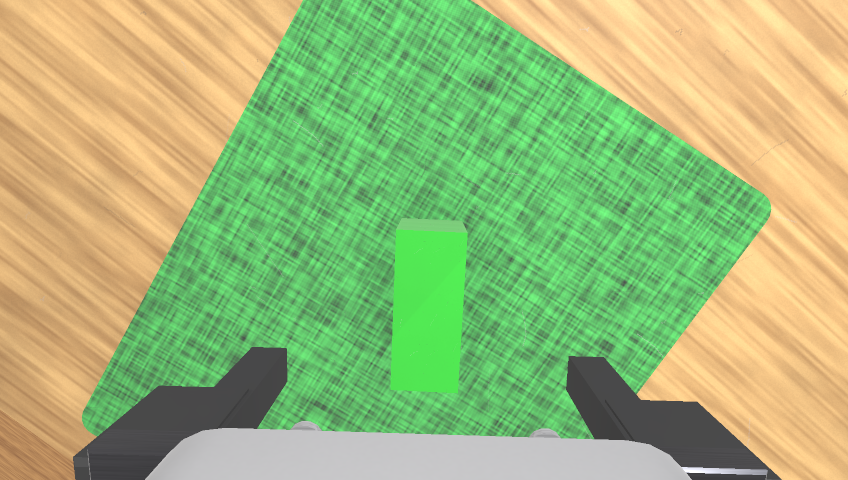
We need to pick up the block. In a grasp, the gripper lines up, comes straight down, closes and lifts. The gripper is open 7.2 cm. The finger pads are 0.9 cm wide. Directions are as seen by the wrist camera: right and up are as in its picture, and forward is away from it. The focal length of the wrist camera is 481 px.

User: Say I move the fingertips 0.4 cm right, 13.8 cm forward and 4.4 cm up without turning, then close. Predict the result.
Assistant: It's held firmly, and lifts cleanly.
